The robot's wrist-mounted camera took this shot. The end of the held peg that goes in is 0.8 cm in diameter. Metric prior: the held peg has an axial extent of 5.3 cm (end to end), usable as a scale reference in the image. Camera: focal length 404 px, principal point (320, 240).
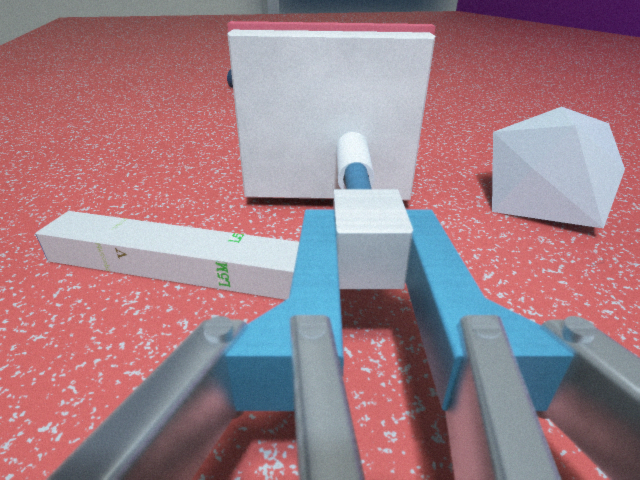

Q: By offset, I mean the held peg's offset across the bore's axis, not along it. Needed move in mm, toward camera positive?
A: -2 mm
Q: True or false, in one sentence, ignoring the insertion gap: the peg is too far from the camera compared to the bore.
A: False, it is not too far from the camera.
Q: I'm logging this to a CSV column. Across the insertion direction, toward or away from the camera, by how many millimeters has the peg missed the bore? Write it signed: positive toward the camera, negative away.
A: 2
